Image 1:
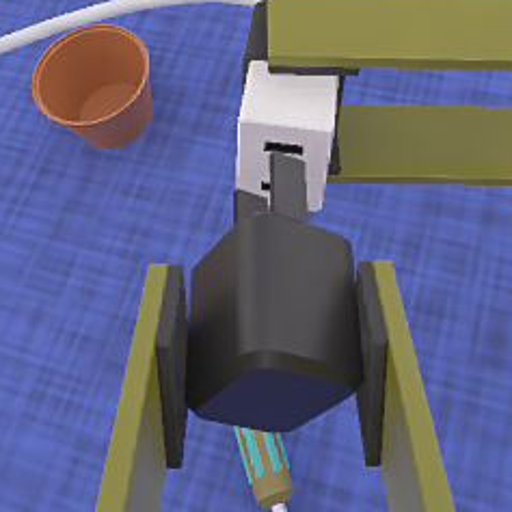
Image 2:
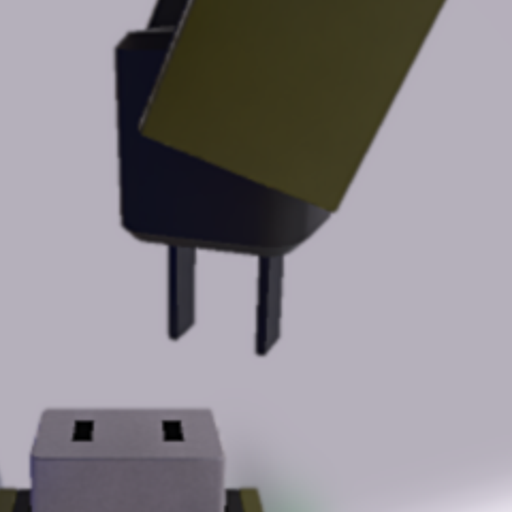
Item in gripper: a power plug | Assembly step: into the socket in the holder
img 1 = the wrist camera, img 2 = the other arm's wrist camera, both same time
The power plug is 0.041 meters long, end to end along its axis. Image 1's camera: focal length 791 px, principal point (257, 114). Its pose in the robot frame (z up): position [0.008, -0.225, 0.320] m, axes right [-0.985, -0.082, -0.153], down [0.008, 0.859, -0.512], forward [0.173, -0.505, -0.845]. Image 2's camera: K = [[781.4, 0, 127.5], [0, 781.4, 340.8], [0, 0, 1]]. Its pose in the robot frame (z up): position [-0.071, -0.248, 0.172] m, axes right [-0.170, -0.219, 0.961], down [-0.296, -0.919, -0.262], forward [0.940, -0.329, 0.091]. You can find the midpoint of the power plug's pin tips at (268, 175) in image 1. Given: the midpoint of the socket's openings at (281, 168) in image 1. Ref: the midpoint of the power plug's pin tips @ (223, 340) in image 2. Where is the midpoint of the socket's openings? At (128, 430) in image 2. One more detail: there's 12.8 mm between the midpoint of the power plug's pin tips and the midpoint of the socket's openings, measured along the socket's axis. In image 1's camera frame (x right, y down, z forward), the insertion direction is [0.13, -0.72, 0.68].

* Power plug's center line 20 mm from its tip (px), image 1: (270, 275)
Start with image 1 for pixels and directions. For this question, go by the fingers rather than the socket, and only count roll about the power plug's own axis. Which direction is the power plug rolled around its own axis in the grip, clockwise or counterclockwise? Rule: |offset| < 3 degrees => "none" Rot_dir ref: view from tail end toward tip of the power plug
Clockwise
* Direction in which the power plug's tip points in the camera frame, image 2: [0.03, 0.91, 0.41]
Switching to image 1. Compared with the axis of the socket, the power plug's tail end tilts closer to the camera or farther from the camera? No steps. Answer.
Farther
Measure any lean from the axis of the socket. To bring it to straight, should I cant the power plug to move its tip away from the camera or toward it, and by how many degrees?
Tip away from the camera, 2°
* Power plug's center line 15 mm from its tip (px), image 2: (225, 237)
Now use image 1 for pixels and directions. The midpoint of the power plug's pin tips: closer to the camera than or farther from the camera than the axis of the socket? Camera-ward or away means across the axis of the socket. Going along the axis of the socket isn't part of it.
Closer
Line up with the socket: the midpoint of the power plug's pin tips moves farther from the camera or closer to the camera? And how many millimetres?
13.3 mm farther
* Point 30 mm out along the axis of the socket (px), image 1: (263, 300)
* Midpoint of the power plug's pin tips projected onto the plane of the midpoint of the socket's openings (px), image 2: (220, 425)
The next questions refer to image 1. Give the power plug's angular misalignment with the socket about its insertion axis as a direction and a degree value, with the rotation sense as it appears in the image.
clockwise 28 deg
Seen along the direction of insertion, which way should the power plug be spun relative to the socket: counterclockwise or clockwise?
It should be spun counterclockwise.
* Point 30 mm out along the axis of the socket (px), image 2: (128, 219)
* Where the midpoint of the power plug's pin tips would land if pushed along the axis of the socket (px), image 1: (276, 122)
